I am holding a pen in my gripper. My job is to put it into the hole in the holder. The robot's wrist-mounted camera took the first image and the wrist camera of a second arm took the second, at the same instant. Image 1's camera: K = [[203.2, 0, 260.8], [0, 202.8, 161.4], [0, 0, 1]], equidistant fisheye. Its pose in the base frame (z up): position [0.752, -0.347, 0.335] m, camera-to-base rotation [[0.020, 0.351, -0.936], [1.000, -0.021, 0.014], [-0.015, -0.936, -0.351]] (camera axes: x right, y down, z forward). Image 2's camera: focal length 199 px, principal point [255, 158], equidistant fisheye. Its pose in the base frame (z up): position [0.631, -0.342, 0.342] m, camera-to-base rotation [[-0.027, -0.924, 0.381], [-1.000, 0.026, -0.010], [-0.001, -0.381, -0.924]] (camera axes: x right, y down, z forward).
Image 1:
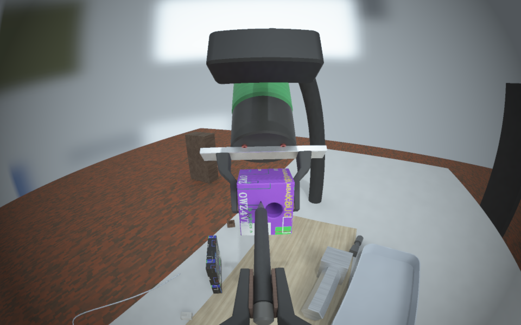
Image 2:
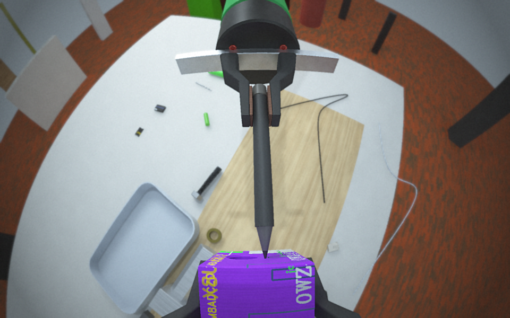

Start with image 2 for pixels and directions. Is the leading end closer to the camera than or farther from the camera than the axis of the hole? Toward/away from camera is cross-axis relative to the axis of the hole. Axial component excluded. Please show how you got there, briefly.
Image 2: leading end at [265, 258], hole at [243, 256]
Image 1: leading end at [260, 201], hole at [273, 210]
Let g be the gap along the axis, d the offset away from image 2's camera, and s the offset to the right in image 2
s ≈ 10.0 mm
In image 2 it looks -1.0 mm out along the axis: 0.99 g + 0.15 d - 0.01 s = -1.0
In image 1 it looks -8.5 mm out along the axis: 0.53 g + 0.84 d - 0.1 s = -8.5
Solving: g = 0.5 mm, d = -9.2 mm
=> closer
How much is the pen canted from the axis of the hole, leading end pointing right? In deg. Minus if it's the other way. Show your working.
Leading end at [265, 258]
50 mm back along its center line: [262, 152]
If it were straight, that would be at [261, 150]
The difference has a component of 0.8 px right
At about 2.06 px/mm, that's 0.8 / 2.06 = 0.4 mm
Its rear end leans asin(0.4 / 50) = 0° that way
=> 0
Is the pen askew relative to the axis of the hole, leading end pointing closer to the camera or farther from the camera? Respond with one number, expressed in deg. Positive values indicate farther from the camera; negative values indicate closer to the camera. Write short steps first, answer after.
Leading end at [265, 258]
50 mm back along its center line: [262, 152]
If it were straight, that would be at [261, 150]
The difference has a component of 2.7 px farther from the camera
At about 0.77 px/mm, that's 2.7 / 0.77 = 3.5 mm
Its rear end leans asin(3.5 / 50) = 4° that way, so its leading end points closer to the camera
=> -4
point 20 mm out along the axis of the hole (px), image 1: [276, 225]
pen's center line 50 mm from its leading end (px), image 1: [261, 249]
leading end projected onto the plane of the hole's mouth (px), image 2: [265, 259]
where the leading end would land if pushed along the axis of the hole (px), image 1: [260, 201]
